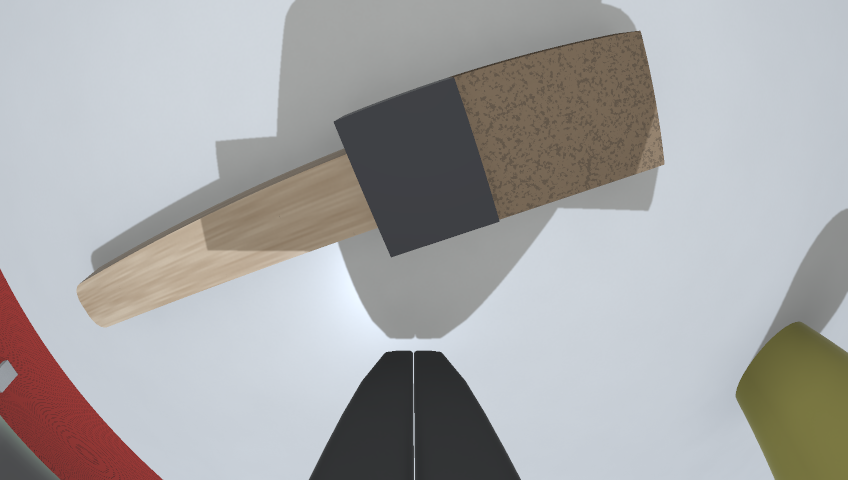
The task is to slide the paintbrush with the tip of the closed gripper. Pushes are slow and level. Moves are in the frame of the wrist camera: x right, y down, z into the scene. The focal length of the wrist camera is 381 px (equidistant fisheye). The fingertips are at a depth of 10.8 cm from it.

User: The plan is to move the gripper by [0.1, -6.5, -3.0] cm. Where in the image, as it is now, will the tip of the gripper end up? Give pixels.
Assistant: [415, 96]

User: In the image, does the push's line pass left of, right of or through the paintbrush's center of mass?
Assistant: Right of it

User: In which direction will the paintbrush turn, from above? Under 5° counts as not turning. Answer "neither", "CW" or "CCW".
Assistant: CCW

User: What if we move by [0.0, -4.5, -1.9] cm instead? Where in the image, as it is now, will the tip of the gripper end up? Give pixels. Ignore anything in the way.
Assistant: [410, 191]
